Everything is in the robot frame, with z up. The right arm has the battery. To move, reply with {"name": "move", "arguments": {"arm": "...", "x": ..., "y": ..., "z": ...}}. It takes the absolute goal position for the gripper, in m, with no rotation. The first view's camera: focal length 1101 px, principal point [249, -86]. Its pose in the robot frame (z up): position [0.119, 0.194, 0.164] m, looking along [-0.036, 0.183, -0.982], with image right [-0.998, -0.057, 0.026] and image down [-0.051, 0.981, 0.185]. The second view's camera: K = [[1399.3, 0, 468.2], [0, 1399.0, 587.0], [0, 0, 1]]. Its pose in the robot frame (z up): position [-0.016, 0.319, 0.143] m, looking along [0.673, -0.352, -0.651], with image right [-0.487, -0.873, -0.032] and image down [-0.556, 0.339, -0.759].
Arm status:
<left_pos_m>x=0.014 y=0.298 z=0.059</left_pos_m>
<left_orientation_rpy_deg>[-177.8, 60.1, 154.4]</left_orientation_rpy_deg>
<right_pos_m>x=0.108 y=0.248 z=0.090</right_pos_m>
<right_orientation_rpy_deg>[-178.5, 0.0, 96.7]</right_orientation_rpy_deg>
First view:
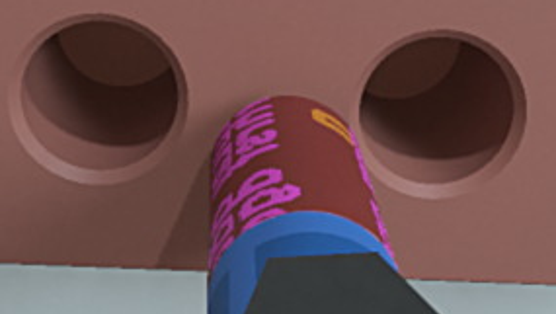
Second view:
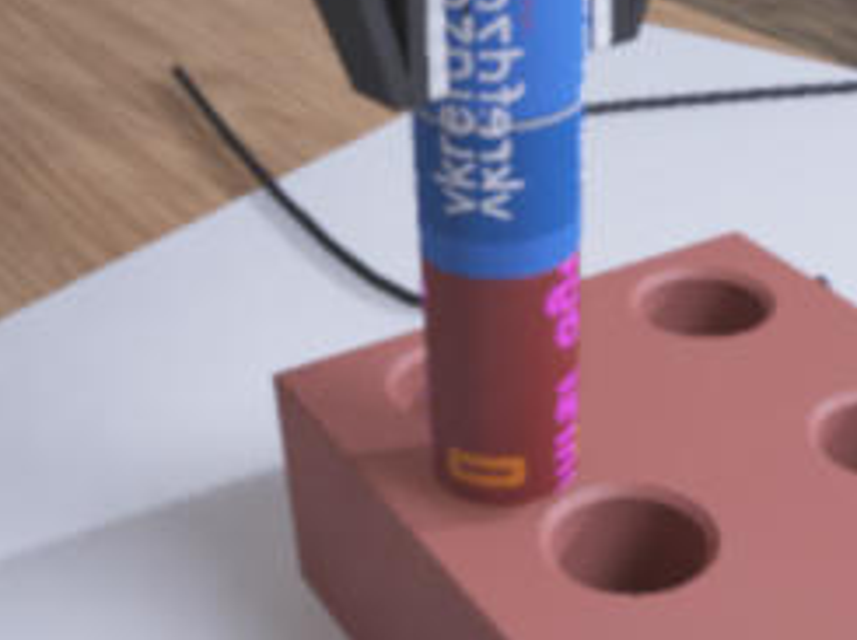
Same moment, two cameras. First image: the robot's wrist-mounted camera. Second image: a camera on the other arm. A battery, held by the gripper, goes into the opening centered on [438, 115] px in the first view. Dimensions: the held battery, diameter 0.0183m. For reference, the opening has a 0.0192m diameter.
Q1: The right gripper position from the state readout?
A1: x=0.108 y=0.248 z=0.090

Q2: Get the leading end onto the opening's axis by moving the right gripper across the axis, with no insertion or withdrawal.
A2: {"name": "move", "arguments": {"arm": "right", "x": 0.090, "y": 0.241, "z": 0.090}}

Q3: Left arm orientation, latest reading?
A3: [-177.8, 60.1, 154.4]
